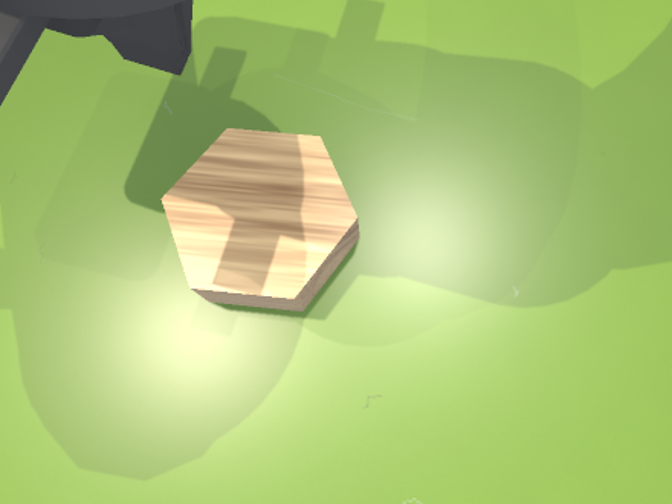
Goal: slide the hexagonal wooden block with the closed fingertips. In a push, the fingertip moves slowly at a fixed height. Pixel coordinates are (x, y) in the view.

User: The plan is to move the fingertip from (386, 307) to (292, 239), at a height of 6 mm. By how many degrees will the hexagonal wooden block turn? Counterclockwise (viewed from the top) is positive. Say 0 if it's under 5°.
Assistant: 0
